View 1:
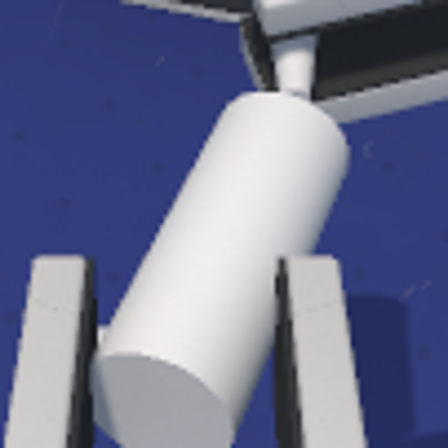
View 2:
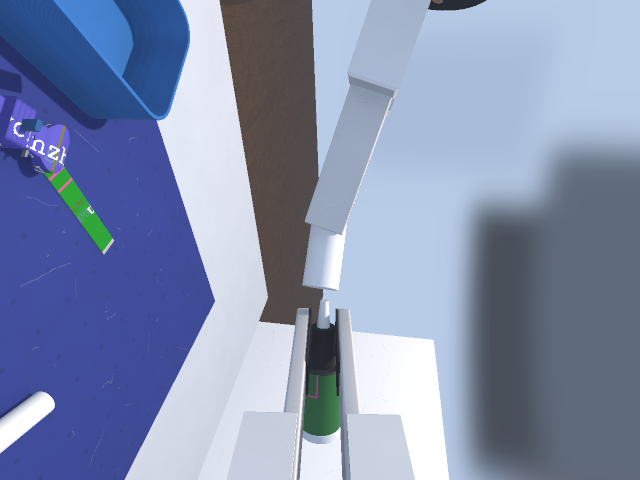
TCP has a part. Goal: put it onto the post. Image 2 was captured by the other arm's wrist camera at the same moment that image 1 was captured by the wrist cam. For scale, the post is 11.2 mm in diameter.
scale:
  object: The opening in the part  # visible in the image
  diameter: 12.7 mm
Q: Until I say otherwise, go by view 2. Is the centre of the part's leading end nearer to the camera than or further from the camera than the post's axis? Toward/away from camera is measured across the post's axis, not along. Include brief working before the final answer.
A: View 2: leading end at (320,288), post at (324,300)
View 1: leading end at (283,143), post at (295,99)
Let g be the gap along the axis, d the offset away from view 2's camera, and s the offset to the right in view 2
s ≈ -1.9 mm
In view 2 it looks 5.1 mm out along the axis: 0.96 g + 0.29 d = 5.1
In view 1 it looks -1.4 mm across the axis (right is positive): -1.0 d - 0.04 s = -1.4
Solving: g = 4.9 mm, d = 1.5 mm
Answer: Further
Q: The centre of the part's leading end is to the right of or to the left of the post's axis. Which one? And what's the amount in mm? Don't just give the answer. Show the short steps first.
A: Leading end at (320,288), post at (324,300)
Gap along the axis ≈ 4.9 mm
Pushed straight on, it lands at (319,299)
Its miss has a component of 4.7 px to the left
Scale that way ≈ 2.39 px/mm
Offset = 4.7 / 2.39 = 2.0 mm
Answer: 2.0 mm left
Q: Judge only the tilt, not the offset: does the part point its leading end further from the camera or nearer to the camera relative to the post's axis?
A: Nearer
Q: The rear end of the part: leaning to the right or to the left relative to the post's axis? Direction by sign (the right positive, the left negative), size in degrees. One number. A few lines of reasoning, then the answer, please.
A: Leading end at (320,288)
20 mm back along its center line: (326,241)
If it were straight, that would be at (321,240)
The difference has a component of 4.8 px to the right
At about 2.38 px/mm, that's 4.8 / 2.38 = 2.0 mm
Its rear end leans asin(2.0 / 20) = 6° that way, so its leading end points to the left
Answer: 6
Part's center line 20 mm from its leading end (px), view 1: (224,266)
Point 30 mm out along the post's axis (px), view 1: (299,313)
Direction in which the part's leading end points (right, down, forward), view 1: [0.33, -0.57, 0.75]
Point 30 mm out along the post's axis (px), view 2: (327,228)
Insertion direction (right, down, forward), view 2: [-0.03, 0.99, 0.13]
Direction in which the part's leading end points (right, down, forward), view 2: [-0.14, 0.98, -0.17]
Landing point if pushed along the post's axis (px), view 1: (283,112)
